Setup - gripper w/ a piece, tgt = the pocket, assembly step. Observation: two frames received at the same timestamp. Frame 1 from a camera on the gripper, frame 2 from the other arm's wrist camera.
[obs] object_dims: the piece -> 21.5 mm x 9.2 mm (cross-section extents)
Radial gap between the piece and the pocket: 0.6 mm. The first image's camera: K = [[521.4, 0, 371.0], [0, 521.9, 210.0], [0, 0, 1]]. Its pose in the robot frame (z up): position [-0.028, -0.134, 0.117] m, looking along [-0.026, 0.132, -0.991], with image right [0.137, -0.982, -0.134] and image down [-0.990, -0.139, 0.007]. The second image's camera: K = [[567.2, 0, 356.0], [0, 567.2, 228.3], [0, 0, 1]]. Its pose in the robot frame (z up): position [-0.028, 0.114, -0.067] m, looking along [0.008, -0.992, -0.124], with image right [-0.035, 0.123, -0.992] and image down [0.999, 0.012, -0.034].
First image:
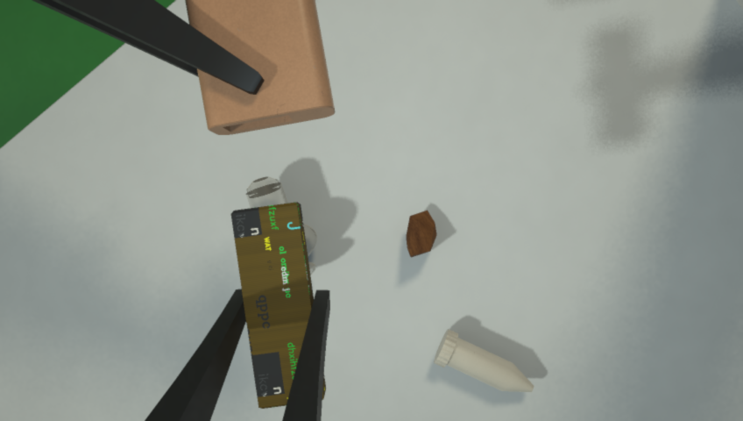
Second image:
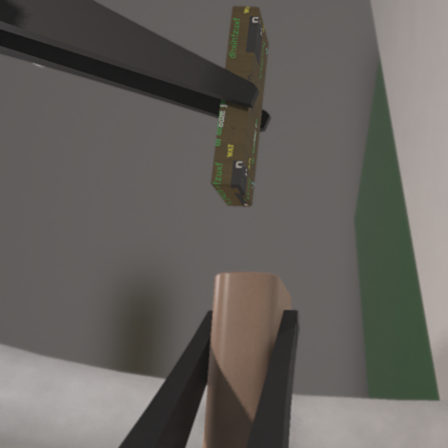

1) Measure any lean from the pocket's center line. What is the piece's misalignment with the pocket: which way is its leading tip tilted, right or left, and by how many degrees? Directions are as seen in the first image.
Right, 2 degrees
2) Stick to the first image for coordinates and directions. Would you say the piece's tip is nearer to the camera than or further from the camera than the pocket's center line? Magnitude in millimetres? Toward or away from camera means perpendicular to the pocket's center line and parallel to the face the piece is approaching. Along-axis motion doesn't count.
Nearer, 7.6 mm
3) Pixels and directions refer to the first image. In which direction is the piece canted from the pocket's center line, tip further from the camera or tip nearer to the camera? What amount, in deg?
Nearer, 3°
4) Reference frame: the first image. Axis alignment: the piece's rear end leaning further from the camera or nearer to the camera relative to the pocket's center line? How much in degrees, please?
Further, 3°
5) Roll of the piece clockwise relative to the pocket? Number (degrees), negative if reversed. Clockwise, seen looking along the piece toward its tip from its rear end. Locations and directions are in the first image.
0
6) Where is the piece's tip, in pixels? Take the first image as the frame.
(266, 206)
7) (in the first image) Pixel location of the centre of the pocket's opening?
(258, 123)
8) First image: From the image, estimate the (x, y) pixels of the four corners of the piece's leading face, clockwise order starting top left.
(233, 210), (239, 209), (297, 201), (294, 202)
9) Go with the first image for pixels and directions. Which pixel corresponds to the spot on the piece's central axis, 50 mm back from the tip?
(287, 354)
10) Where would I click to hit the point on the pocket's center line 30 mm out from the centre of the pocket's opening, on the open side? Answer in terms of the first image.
(273, 209)
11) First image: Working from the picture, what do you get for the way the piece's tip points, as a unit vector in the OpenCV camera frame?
[-0.13, -0.99, -0.04]
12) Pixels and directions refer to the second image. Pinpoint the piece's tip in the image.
(232, 197)
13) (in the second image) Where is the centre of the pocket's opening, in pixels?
(251, 284)
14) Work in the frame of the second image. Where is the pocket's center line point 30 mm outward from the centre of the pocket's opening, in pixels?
(256, 195)
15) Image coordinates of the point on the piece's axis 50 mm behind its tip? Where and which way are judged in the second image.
(247, 62)
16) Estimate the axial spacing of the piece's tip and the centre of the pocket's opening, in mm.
28.9 mm
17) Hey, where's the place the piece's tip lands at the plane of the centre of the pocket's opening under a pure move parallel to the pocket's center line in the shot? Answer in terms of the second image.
(226, 283)
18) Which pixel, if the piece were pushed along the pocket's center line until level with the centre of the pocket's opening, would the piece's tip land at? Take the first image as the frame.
(251, 120)
